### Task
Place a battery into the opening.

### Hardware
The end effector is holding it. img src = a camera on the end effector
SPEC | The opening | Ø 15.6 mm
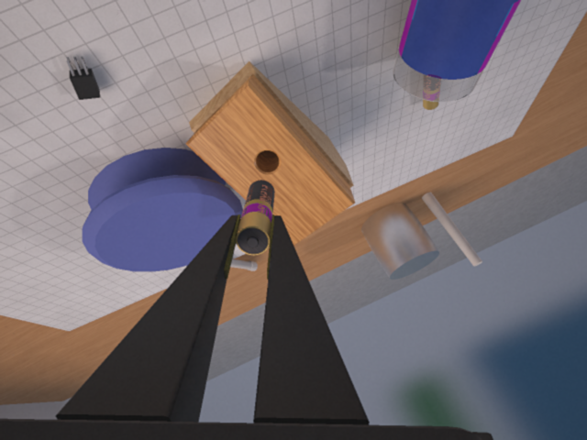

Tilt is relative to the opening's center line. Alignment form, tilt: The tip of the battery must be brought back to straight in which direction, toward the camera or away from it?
The tip must be brought back 3° toward the camera.
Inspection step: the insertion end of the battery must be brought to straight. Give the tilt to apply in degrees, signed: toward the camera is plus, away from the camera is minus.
3°
